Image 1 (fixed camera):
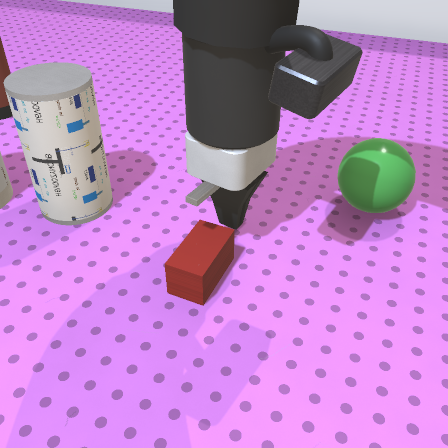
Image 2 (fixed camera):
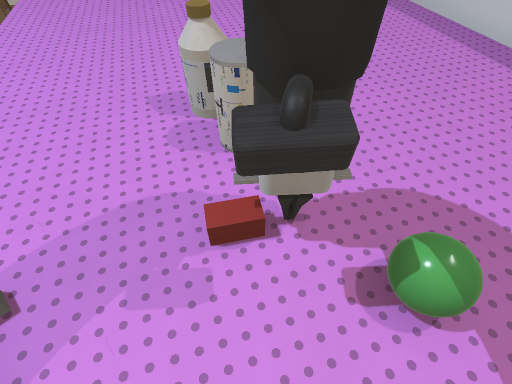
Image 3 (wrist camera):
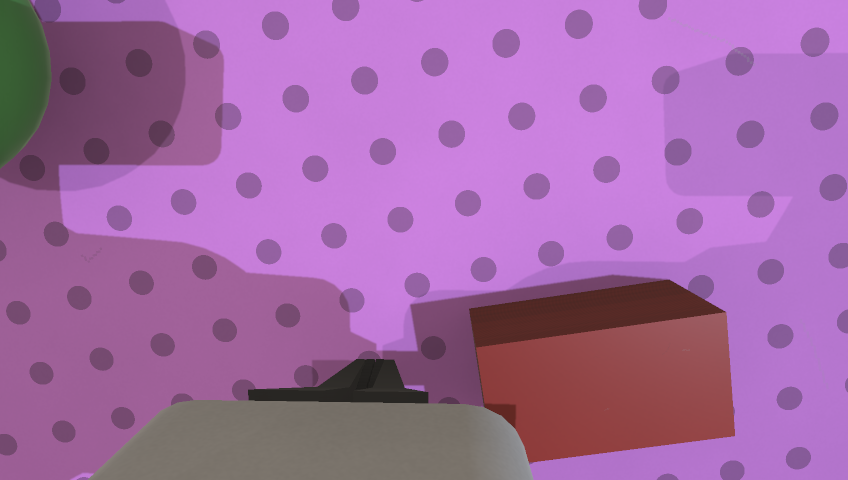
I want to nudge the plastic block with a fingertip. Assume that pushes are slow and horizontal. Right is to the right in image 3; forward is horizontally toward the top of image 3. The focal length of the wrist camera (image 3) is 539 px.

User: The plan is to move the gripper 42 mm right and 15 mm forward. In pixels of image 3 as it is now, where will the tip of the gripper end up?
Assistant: (532, 338)

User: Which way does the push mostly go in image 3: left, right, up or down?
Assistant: right

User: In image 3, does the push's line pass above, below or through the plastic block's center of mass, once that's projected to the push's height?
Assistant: Above it

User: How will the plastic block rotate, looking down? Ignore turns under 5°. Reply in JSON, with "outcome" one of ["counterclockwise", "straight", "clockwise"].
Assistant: {"outcome": "clockwise"}
